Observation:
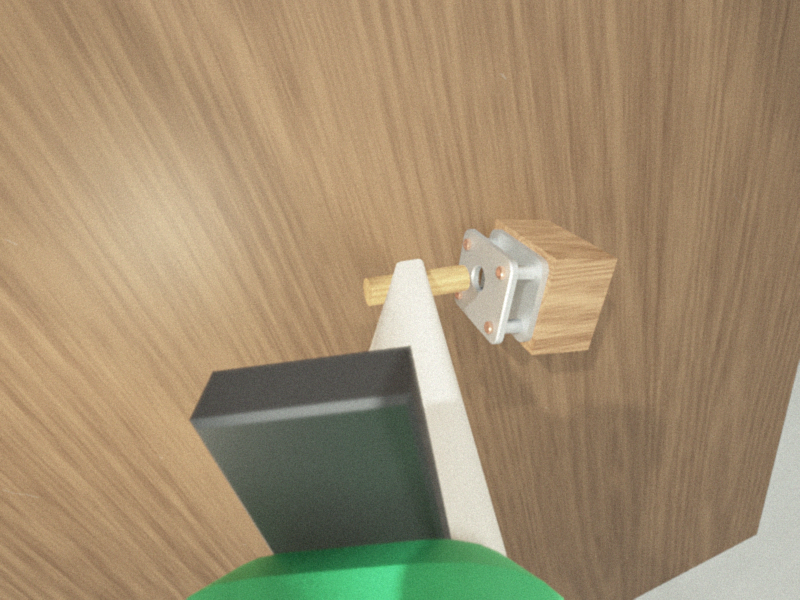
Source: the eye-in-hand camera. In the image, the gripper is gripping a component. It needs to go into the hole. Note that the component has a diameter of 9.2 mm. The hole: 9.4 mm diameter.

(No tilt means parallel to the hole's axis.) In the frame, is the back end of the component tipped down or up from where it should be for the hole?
down
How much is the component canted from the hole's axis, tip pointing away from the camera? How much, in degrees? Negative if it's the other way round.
2
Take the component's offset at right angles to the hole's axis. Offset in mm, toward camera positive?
5.6 mm
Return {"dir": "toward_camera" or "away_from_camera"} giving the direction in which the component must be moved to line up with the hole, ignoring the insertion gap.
{"dir": "away_from_camera"}
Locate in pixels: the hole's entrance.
(478, 278)
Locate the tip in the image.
(463, 277)
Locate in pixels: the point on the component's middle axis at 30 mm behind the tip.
(382, 289)
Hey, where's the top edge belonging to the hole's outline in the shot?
(477, 266)
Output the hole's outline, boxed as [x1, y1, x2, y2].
[472, 266, 484, 291]
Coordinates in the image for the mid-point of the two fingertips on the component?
(412, 278)
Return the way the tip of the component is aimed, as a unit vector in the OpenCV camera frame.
[0.93, -0.14, 0.34]
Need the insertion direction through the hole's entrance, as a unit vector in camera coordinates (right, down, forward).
[0.95, -0.03, 0.32]
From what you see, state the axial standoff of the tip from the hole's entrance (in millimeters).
8.6 mm
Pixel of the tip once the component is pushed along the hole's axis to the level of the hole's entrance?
(485, 277)
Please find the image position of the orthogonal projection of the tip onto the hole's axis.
(456, 279)
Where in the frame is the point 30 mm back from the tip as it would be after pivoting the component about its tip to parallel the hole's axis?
(380, 280)
